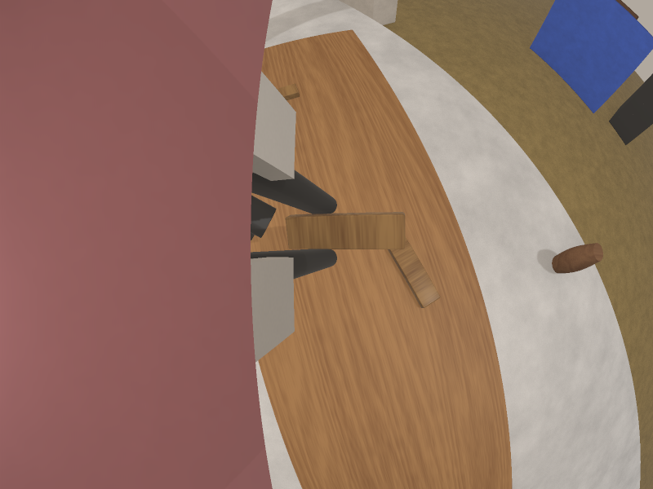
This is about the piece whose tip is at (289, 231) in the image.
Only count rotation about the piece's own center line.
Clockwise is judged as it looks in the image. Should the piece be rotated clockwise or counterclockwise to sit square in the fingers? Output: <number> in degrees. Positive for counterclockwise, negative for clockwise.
-17
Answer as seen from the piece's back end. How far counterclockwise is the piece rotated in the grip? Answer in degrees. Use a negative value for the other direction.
17
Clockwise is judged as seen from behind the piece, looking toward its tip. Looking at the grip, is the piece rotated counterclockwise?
yes
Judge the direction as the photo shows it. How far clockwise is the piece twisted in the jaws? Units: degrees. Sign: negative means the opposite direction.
-17
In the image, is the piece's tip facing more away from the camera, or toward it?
away
